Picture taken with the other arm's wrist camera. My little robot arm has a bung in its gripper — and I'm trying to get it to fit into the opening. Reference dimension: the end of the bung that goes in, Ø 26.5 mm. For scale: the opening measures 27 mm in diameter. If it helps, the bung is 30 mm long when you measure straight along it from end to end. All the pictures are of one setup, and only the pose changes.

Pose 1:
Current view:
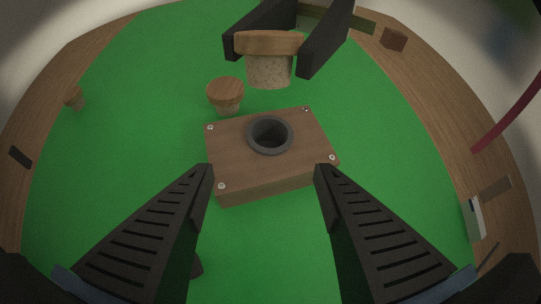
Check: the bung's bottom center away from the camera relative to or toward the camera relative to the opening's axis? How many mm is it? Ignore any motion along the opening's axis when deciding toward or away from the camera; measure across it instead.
Away, 4.7 mm
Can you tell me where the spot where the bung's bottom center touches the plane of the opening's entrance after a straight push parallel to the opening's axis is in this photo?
(264, 126)
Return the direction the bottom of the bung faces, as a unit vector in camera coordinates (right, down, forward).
[0.00, 0.77, 0.64]

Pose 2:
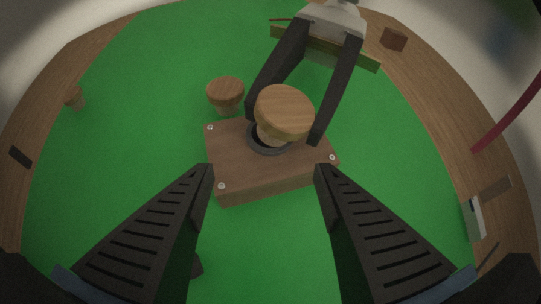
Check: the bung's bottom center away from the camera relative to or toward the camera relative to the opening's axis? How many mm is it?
Toward, 0.9 mm
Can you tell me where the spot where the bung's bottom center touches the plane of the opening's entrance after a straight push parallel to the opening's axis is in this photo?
(273, 134)
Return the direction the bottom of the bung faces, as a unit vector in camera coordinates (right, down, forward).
[-0.26, 0.41, 0.88]
